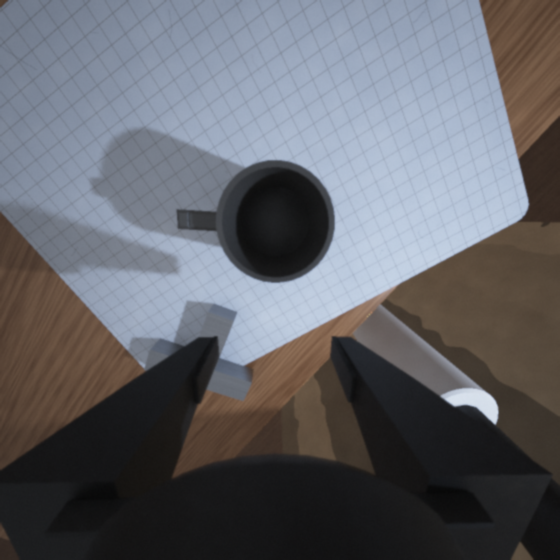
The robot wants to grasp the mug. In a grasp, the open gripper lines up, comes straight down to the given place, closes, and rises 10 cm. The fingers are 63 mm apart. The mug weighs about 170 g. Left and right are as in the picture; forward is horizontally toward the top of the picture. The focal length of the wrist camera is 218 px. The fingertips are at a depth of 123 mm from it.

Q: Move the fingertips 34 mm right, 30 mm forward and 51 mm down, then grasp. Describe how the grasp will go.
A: A finger hits the mug on the way in.

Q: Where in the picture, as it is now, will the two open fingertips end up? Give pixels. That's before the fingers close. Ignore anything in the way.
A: (278, 272) and (361, 272)

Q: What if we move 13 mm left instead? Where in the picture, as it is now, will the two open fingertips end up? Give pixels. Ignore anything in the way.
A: (194, 346) and (306, 346)

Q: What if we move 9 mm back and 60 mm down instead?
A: (237, 314) and (312, 314)

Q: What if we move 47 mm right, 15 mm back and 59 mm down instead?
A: (293, 321) and (367, 321)

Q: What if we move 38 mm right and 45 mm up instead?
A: (292, 414) and (461, 413)
